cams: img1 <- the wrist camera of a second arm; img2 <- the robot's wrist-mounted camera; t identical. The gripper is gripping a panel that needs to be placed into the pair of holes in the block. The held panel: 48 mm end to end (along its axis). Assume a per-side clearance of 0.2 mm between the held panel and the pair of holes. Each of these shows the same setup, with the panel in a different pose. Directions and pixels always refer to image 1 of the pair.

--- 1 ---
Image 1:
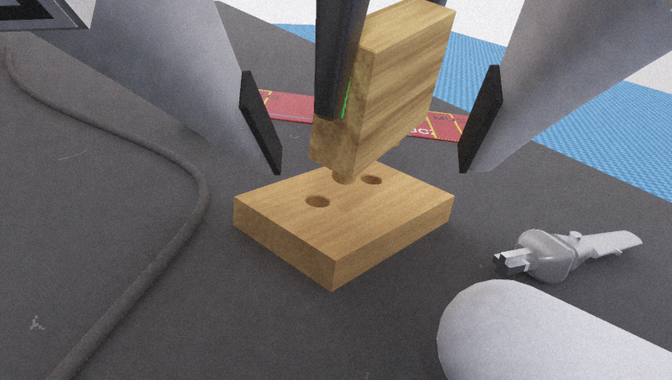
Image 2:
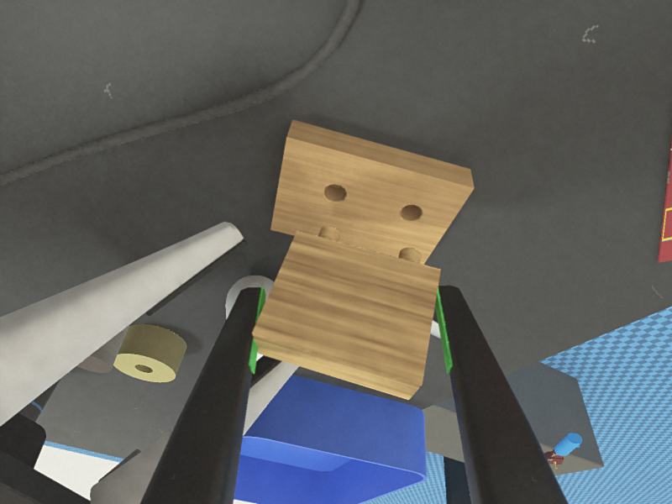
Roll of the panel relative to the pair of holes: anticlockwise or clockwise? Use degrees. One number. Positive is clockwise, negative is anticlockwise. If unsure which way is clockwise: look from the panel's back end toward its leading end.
-9

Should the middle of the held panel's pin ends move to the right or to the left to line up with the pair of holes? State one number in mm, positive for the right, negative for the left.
-5.7

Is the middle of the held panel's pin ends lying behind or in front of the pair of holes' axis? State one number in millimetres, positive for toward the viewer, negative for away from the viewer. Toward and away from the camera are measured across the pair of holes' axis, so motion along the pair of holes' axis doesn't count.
2.4

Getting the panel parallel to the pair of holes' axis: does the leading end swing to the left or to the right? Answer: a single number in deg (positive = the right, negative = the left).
2
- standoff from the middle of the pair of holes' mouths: 13.8 mm

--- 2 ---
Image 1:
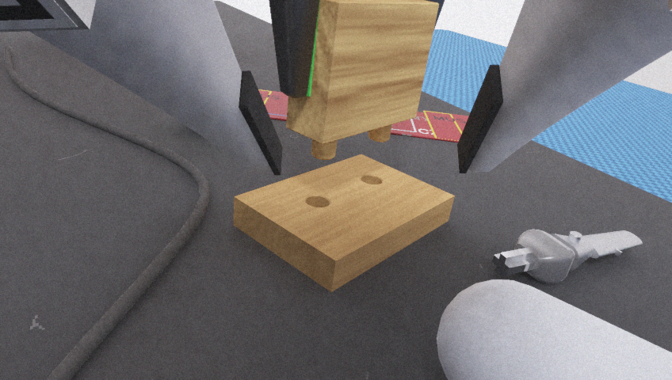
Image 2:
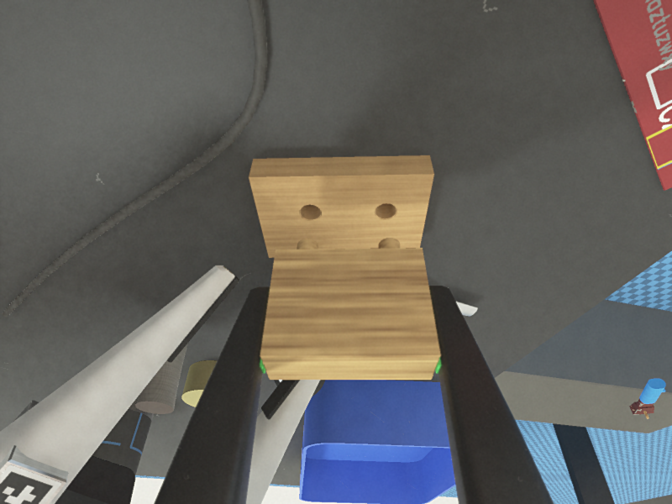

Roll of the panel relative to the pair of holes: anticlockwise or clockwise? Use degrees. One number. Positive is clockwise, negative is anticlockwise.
0

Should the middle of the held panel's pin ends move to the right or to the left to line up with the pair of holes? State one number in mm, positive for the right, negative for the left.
0.0

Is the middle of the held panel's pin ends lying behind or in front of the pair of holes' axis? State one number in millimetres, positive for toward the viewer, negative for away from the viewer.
0.0

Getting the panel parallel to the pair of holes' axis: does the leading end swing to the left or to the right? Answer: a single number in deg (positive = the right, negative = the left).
0
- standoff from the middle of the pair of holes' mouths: 16.5 mm

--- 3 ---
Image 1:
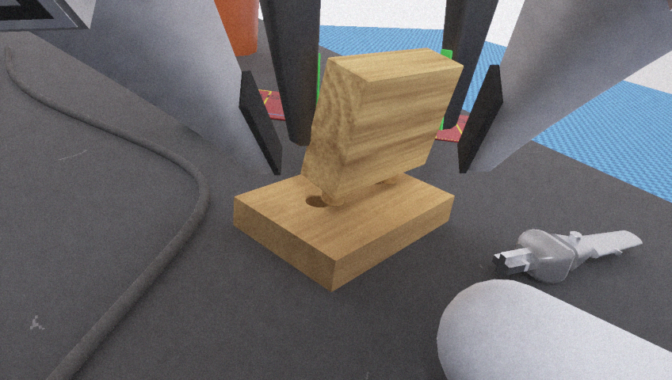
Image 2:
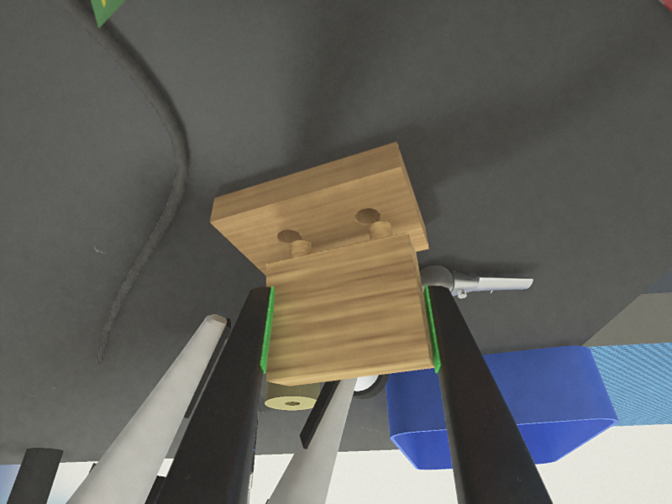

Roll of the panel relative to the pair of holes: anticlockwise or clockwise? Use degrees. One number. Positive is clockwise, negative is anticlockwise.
1

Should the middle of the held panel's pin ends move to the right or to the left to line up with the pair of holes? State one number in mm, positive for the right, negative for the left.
-5.0

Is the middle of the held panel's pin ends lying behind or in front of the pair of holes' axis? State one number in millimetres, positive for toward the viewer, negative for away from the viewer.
0.3

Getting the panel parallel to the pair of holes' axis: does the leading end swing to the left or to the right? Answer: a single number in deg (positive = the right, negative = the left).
7
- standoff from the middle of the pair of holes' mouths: 1.1 mm
